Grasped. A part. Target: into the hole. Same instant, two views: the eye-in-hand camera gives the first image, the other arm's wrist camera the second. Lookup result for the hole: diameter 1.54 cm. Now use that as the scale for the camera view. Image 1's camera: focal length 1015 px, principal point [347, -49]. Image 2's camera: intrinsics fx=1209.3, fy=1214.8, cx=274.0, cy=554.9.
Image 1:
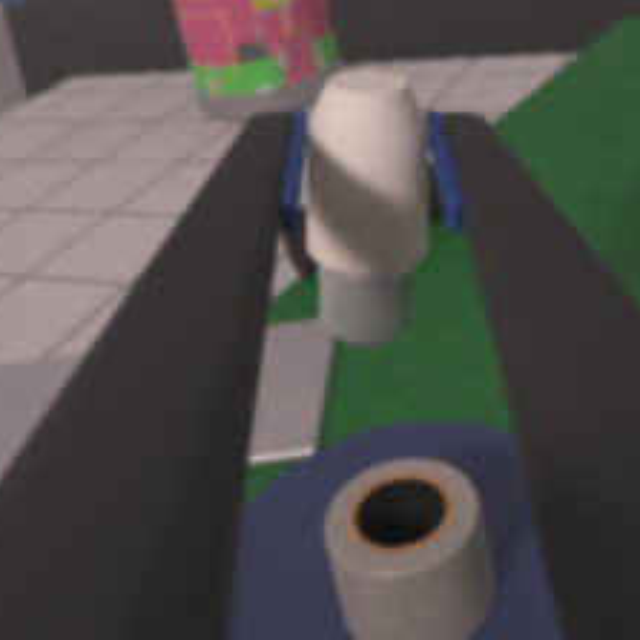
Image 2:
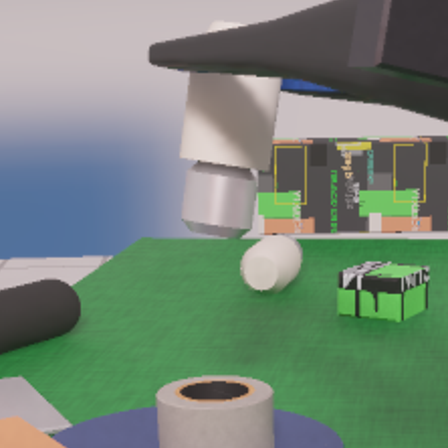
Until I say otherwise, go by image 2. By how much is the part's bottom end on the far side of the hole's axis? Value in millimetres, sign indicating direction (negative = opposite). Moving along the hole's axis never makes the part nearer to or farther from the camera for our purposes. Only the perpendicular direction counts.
-0.2
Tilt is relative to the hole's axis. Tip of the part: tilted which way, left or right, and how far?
10.0° to the left
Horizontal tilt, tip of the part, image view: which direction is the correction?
Right
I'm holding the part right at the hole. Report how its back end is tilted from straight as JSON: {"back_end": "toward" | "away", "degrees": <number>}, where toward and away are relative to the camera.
{"back_end": "away", "degrees": 6.1}
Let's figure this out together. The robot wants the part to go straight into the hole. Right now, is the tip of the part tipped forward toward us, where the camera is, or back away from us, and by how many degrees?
Forward toward us, 6.1 degrees.
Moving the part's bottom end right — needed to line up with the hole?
No
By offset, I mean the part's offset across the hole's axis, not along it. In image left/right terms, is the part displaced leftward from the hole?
No
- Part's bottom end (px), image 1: [366, 328]
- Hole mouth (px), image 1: [400, 511]
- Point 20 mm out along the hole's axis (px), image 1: [376, 403]
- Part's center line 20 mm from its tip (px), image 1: [367, 208]
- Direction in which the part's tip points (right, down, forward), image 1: [0.00, 0.99, 0.17]
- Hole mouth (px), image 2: [214, 390]
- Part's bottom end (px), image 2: [215, 234]
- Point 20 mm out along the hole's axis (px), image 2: [211, 299]
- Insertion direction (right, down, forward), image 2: [0.02, 0.91, 0.40]
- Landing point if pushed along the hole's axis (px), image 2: [221, 390]
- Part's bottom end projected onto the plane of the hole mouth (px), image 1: [407, 513]
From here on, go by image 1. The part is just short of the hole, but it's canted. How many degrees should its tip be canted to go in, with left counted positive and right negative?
-11.7°
